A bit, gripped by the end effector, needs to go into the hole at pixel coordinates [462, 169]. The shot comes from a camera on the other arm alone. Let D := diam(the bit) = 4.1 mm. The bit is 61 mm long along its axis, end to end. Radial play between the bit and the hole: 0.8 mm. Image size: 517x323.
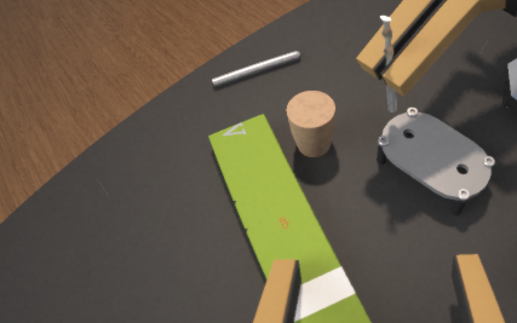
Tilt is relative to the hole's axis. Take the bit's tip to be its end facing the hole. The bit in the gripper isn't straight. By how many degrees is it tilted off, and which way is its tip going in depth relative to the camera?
9°, tip away from the camera

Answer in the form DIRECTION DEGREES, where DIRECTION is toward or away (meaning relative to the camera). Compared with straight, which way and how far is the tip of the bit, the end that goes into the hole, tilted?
away 9

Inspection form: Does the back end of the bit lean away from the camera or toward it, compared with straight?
The back end leans 9° toward the camera.

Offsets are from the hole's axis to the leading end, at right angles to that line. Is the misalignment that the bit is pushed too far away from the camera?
Yes

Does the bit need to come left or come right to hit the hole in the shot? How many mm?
Right, 38.0 mm

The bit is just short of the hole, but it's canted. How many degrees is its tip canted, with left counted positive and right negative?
-5°

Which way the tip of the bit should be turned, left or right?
It should be turned to the left.

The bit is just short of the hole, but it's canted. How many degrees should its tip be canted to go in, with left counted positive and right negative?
+5°
